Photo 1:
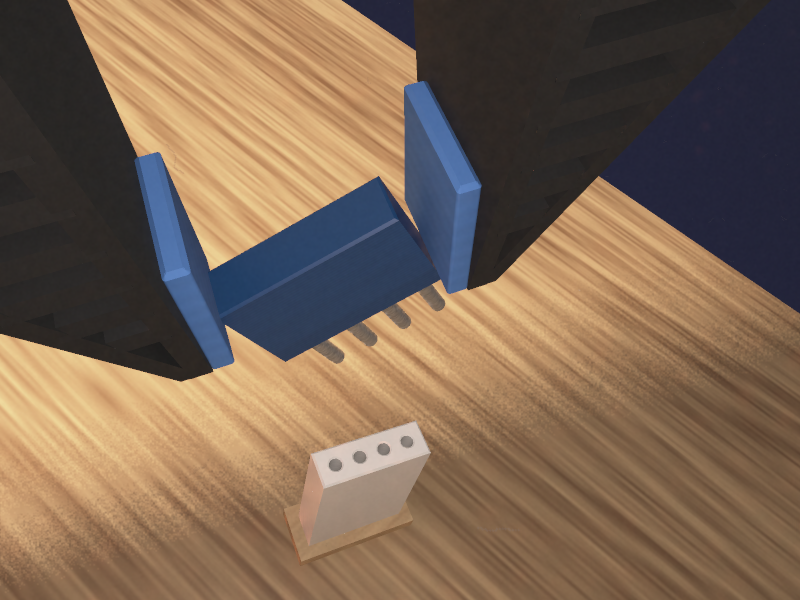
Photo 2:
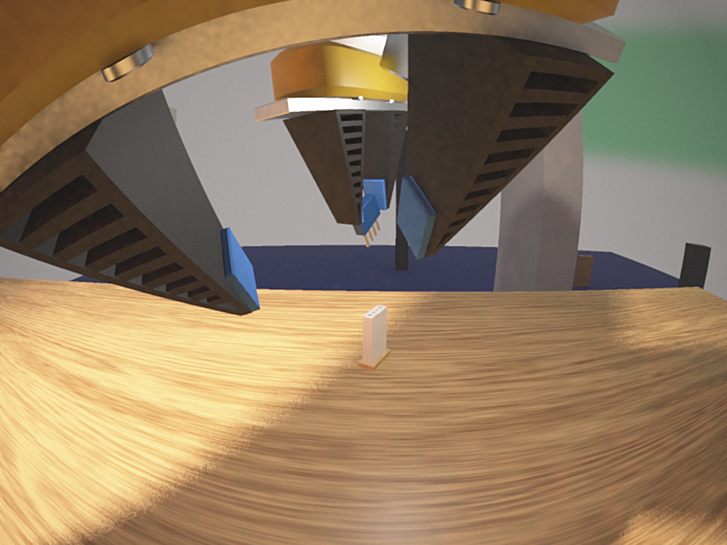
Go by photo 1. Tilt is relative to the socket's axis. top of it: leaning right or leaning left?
left
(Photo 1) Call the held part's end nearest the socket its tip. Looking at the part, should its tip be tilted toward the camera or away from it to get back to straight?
toward
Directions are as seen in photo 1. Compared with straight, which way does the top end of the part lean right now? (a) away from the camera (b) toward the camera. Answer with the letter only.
b
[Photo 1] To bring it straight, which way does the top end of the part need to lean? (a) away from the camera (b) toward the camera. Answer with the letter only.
a
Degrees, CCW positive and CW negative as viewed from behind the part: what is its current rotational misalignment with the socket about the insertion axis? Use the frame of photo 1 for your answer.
-3°
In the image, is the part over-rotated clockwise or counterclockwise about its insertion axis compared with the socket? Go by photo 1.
clockwise
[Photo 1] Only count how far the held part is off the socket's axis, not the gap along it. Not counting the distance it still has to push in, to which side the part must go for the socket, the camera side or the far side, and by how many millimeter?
To the far side, 7 mm.
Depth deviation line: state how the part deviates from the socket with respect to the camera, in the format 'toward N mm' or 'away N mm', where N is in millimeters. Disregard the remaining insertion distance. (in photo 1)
toward 7 mm
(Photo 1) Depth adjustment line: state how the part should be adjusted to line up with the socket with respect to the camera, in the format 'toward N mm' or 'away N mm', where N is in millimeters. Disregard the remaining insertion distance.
away 7 mm
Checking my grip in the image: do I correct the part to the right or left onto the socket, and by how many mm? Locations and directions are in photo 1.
Right, 4 mm
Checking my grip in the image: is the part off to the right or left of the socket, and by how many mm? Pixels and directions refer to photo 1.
Left, 4 mm
